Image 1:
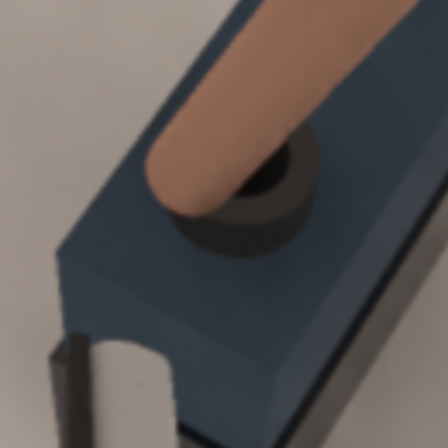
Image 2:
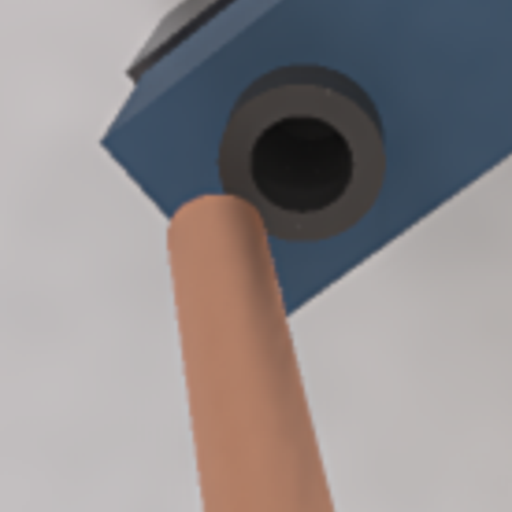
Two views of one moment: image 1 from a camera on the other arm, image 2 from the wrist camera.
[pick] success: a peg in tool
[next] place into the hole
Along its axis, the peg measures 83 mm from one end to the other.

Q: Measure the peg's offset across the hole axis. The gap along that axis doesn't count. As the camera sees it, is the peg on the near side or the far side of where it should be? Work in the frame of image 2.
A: the far side
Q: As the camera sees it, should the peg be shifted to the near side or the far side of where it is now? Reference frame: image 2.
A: the near side
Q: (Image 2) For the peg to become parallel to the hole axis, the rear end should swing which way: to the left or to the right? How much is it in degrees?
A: left, 14 deg
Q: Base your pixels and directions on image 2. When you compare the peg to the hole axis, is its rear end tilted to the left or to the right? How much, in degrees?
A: right, 14 deg
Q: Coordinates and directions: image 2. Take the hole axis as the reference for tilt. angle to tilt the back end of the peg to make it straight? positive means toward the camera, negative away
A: +11°
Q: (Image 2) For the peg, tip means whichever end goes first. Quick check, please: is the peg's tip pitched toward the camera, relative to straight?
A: Yes
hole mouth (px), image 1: (242, 155)
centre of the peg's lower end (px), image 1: (190, 172)
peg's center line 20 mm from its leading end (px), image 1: (249, 103)
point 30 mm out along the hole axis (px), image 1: (258, 4)
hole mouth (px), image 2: (301, 164)
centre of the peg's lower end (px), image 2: (215, 234)
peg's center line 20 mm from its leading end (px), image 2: (240, 362)
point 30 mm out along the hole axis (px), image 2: (286, 278)
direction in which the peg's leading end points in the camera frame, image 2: [-0.20, -0.51, 0.84]
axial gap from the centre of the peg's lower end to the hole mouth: 9 mm
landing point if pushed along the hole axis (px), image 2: (224, 204)
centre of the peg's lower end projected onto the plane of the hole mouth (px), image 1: (188, 209)
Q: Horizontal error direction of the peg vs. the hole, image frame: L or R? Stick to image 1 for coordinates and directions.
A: L
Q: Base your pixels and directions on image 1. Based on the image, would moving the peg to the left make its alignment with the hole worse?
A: Yes
